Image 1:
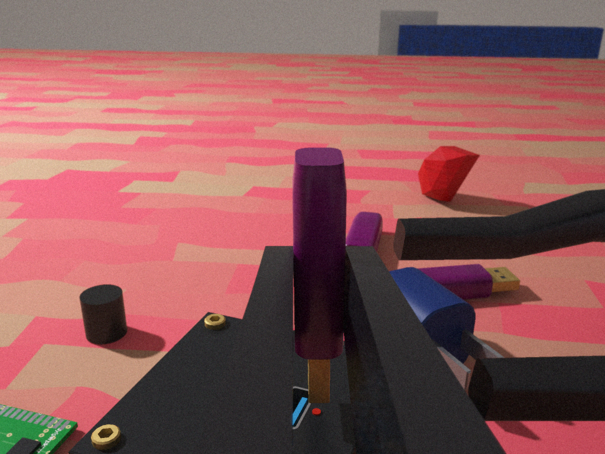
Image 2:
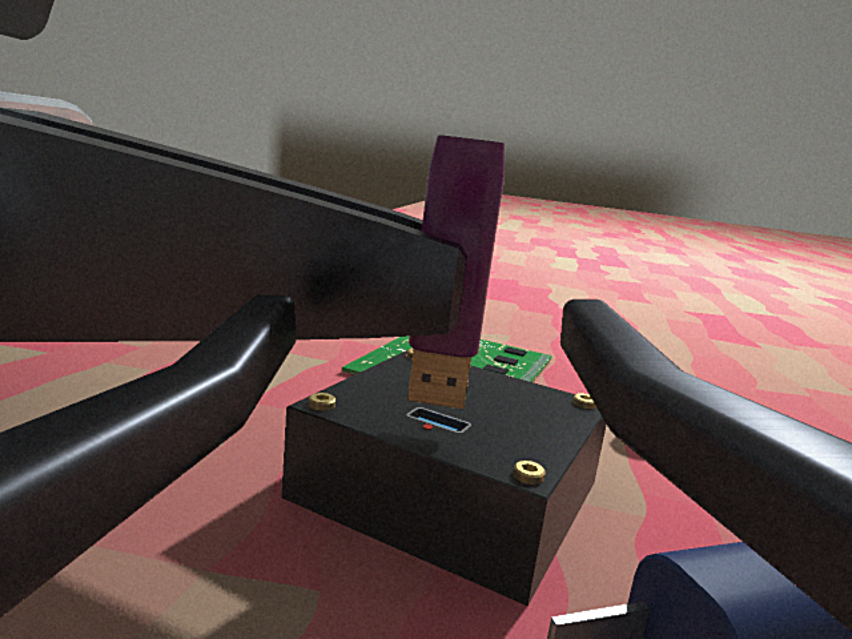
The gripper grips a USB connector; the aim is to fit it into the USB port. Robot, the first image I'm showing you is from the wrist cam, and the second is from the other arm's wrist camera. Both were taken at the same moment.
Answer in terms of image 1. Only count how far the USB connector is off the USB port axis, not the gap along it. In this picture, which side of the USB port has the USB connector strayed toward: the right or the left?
It has strayed toward the right.
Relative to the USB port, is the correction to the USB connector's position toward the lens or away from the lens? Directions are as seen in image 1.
Away from the lens
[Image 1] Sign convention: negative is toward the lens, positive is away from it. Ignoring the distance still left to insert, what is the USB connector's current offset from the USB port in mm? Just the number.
-0.6
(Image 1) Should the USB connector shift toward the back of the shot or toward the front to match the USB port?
Toward the back
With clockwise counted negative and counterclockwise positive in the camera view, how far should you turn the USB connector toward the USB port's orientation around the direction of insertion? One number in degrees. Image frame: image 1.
-21°
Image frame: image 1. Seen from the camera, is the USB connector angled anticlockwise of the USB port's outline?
Yes
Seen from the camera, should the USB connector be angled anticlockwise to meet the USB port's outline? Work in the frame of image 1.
No
